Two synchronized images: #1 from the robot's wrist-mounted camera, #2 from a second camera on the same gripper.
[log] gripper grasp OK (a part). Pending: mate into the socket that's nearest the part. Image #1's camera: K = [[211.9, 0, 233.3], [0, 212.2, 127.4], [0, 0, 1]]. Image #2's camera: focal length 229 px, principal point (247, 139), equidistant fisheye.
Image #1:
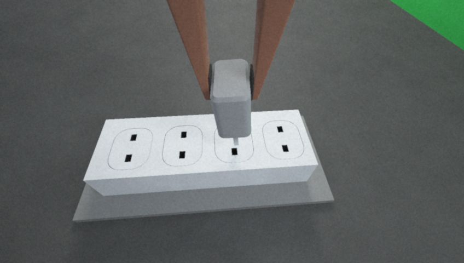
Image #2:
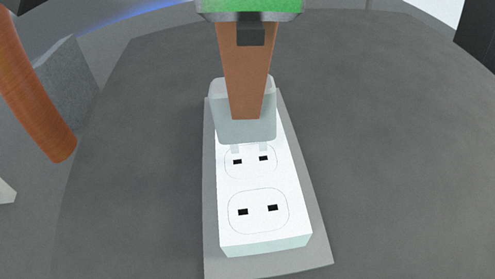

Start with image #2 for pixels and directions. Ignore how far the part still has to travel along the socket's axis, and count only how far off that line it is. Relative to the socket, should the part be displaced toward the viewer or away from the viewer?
Away from the viewer
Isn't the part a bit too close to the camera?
Yes
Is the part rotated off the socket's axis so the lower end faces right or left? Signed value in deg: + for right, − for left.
0
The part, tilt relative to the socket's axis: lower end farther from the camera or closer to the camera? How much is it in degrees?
Closer, 5°
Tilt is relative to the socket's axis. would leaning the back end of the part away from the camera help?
no
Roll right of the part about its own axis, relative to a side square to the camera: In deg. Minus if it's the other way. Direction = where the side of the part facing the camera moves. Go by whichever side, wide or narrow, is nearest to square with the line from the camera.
-2
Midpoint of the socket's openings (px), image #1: (233, 141)
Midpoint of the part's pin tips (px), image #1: (236, 132)
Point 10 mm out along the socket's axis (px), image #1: (233, 135)
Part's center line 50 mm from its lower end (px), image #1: (231, 89)
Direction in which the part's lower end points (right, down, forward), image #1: [0.08, 0.61, 0.79]
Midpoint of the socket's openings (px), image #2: (250, 159)
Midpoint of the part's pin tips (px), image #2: (249, 151)
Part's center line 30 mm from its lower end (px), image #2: (245, 121)
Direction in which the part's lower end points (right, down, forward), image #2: [0.09, 0.73, 0.68]
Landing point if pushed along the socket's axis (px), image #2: (250, 162)
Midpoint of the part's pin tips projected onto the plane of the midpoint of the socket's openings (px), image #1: (235, 141)
